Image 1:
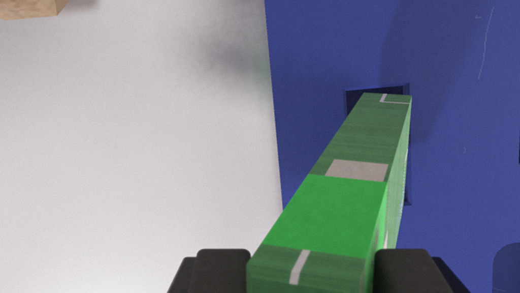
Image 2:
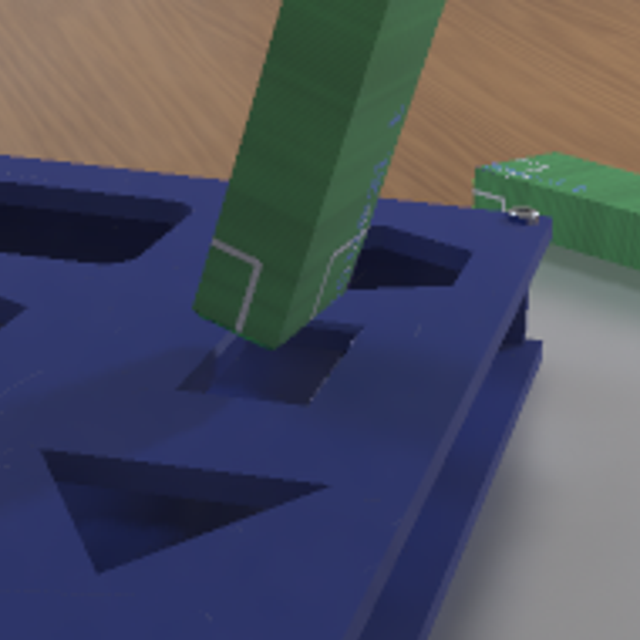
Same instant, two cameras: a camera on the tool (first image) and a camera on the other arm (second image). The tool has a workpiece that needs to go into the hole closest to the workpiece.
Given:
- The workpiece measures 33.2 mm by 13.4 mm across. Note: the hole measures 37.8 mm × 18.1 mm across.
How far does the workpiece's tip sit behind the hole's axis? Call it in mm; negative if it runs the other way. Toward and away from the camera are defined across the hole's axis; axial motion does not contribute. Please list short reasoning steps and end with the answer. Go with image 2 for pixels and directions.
Image 2: leading end at (271,305), hole at (275,356)
Image 1: leading end at (384,148), hole at (378,148)
Let g be the gap along the axis, d the offset away from image 2's camera, and s the offset to the right in image 2
s ≈ -0.7 mm
In image 2 it looks 7.4 mm out along the axis: 0.95 g + 0.32 d = 7.4
In image 1 it looks 1.0 mm out along the axis: 0.35 g + 0.9 d - 0.27 s = 1.0
Solving: g = 8.6 mm, d = -2.4 mm
Answer: -2.4
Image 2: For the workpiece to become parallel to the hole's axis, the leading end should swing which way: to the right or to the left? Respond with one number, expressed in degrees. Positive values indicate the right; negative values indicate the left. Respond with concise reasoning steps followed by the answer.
Leading end at (271,305)
30 mm back along its center line: (331,115)
If it were straight, that would be at (270,98)
The difference has a component of 60.9 px to the right
At about 7.04 px/mm, that's 60.9 / 7.04 = 8.7 mm
Its back end leans asin(8.7 / 30) = 17° that way, so its leading end points to the left
Answer: 17
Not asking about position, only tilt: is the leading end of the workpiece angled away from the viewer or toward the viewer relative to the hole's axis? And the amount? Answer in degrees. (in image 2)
5° away
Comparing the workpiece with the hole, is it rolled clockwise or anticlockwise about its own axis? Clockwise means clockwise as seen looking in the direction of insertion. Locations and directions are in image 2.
clockwise
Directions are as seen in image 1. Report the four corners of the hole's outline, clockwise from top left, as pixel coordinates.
(346,91), (406,85), (408,202), (352,207)
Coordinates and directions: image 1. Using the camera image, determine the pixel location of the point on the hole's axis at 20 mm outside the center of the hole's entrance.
(393,169)
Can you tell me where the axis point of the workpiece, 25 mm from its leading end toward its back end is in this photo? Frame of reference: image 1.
(374,176)
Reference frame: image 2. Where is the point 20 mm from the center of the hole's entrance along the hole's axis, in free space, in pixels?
(275,226)
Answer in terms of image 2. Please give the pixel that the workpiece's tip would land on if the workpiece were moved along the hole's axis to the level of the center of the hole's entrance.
(271,361)
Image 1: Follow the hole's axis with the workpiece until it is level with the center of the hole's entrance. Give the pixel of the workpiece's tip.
(378,140)
